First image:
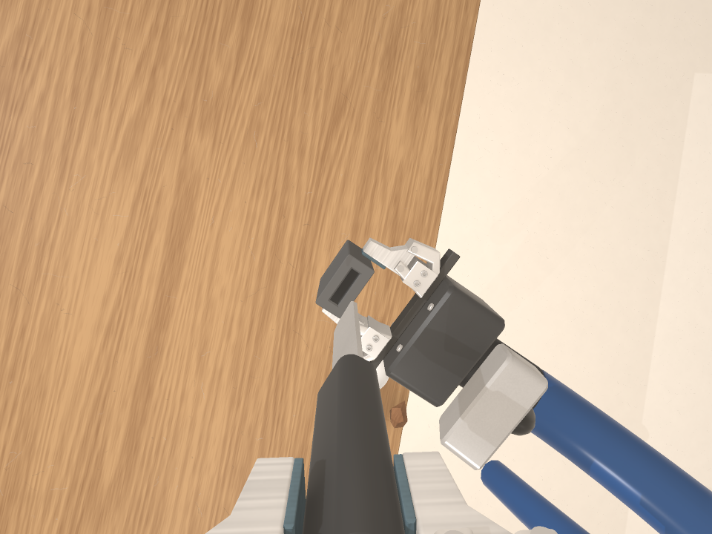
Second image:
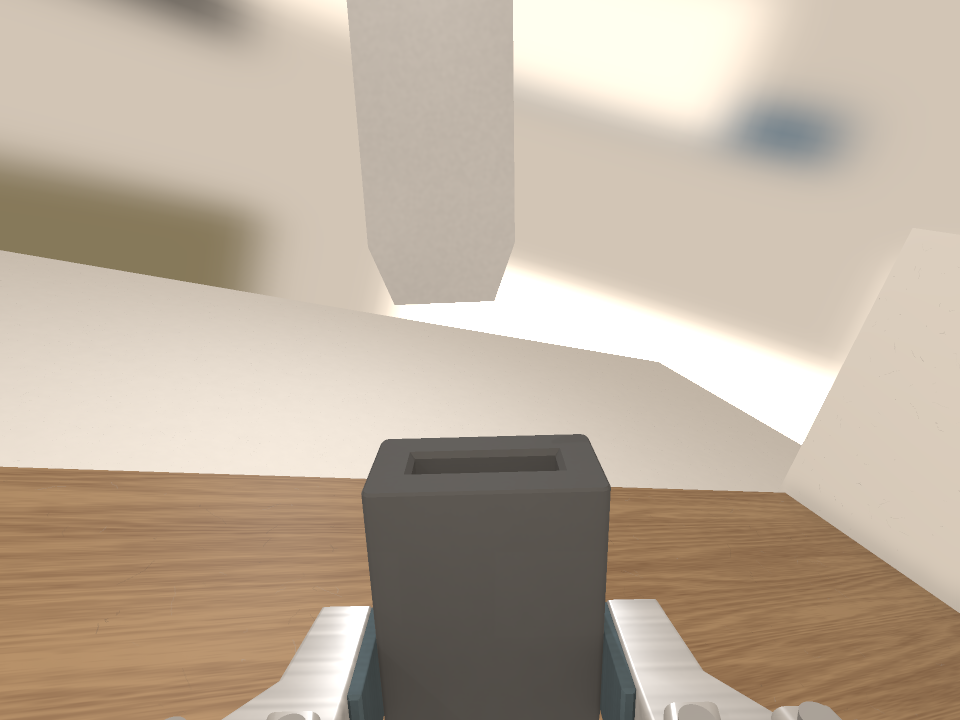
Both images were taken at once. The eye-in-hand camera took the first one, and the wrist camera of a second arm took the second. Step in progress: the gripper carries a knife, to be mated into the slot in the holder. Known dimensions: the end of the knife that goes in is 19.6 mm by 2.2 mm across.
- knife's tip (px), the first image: (345,312)
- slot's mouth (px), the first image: (344,287)
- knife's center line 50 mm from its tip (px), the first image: (346,354)
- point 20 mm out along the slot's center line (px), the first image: (345,297)
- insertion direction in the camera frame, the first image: [-0.03, -0.23, 0.97]
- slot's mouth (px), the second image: (485,460)
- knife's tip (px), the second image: (444,302)
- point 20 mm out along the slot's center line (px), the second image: (481,339)
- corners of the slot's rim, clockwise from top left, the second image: (414,454), (555,450), (560,467), (410,471)
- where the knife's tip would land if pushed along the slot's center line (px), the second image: (452,472)
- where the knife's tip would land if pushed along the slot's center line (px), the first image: (344,297)
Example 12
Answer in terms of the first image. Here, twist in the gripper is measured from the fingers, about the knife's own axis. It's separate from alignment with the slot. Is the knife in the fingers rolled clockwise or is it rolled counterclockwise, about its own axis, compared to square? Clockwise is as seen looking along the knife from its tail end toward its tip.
clockwise
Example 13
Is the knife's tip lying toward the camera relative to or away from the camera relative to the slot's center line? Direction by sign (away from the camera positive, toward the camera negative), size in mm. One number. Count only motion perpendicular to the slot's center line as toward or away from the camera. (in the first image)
6
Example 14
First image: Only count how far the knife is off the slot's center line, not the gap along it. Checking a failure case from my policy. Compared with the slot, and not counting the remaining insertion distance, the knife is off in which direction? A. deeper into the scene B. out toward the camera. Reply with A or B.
A
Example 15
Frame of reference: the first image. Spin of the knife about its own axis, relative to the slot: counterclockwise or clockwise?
counterclockwise
